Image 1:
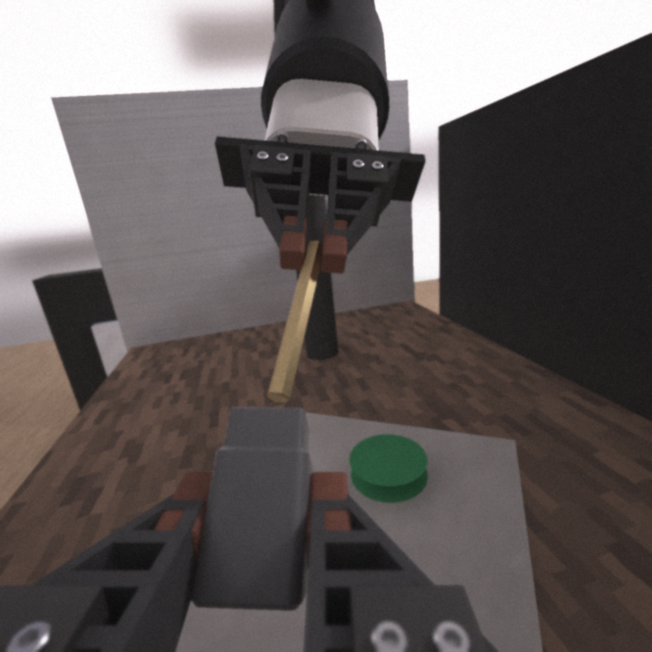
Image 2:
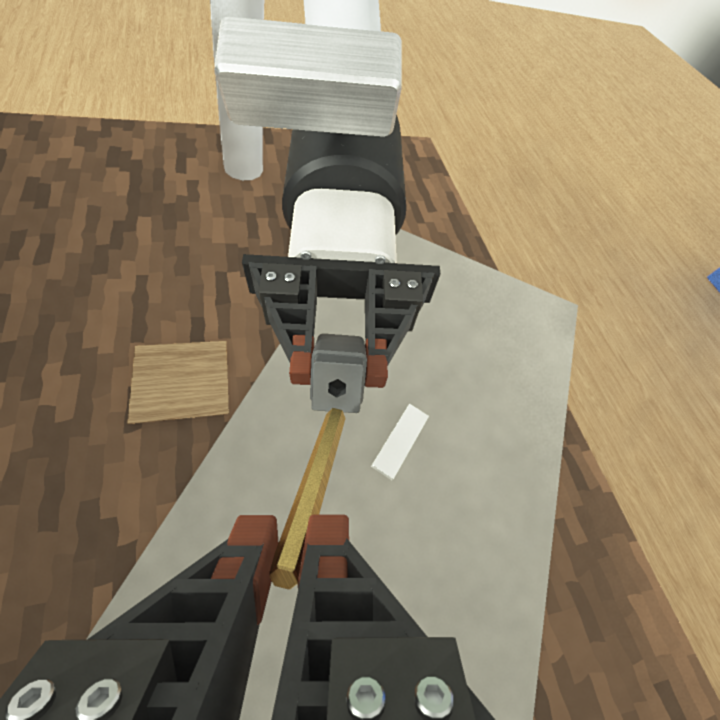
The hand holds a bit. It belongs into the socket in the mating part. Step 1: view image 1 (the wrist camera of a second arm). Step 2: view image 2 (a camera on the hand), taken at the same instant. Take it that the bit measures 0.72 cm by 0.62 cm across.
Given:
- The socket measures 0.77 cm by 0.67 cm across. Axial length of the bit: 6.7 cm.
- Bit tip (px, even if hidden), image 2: (336, 415)
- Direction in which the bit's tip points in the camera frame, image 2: [0.11, -0.38, 0.92]
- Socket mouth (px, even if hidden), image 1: (272, 418)
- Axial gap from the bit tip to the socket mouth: 8.0 mm
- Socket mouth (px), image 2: (337, 388)
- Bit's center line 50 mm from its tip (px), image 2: (303, 518)
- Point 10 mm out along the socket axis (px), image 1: (276, 383)
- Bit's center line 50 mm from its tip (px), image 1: (308, 276)
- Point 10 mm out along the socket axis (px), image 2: (336, 398)
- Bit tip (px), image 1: (278, 398)
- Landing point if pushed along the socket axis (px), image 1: (275, 425)
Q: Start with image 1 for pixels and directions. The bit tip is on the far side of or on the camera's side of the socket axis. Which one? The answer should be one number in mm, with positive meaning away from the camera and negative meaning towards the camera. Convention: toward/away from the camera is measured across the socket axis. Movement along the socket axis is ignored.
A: 7.3
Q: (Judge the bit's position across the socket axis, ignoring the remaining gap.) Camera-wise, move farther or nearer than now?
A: Nearer
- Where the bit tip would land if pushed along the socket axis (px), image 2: (336, 406)
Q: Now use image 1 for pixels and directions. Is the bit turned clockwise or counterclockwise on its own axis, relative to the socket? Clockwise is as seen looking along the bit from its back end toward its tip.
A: Counterclockwise
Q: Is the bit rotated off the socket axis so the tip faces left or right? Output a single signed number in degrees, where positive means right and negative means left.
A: -8
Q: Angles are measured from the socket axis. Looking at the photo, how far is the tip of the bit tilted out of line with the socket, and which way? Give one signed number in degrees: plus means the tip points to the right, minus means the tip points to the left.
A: -8°
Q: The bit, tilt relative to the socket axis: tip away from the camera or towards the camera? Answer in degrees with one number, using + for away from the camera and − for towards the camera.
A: -4
